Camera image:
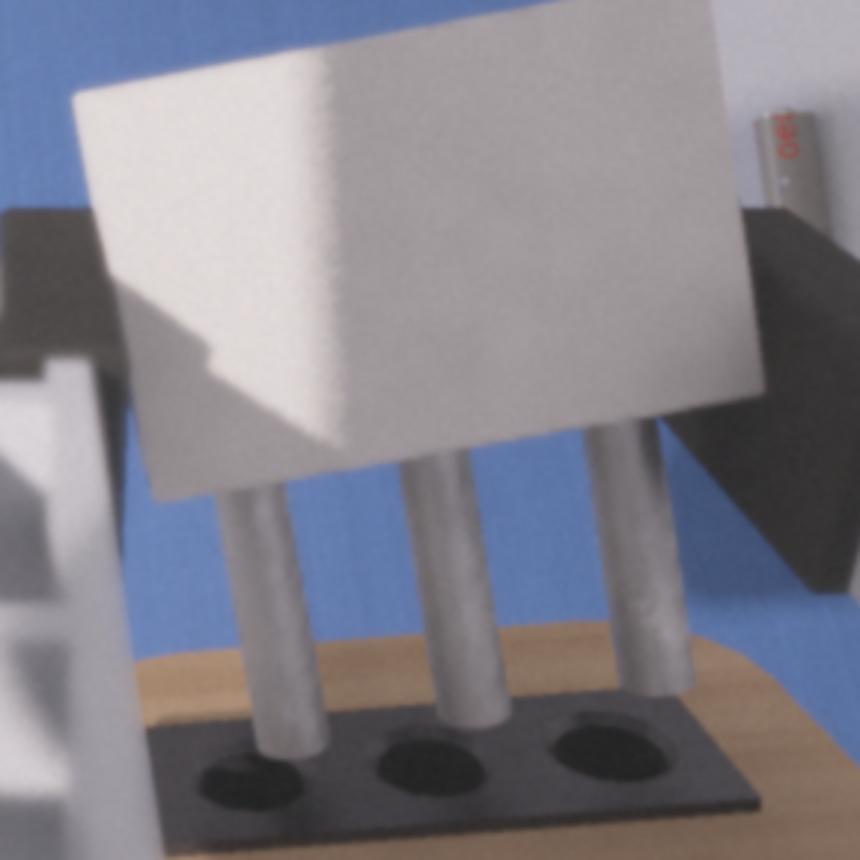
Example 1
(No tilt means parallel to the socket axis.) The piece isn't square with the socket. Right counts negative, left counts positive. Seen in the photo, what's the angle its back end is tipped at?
8°
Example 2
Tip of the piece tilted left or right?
Right
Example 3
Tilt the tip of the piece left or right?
Left
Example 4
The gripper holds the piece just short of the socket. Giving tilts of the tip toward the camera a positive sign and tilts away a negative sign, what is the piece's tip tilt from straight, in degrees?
+7°
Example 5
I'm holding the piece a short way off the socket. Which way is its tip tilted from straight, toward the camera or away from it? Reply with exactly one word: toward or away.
toward
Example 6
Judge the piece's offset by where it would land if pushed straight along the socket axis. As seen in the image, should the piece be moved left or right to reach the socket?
Left
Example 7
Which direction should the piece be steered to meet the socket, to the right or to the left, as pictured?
It should be steered to the left.
